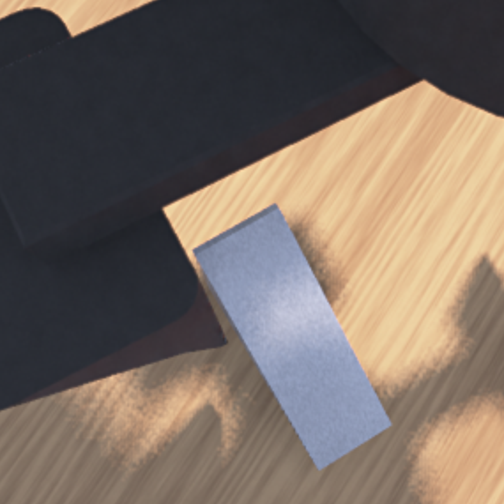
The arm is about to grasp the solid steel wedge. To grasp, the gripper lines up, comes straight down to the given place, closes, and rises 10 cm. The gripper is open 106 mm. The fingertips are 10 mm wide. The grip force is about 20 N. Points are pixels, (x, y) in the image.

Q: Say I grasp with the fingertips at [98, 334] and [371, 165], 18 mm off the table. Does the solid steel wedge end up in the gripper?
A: Yes
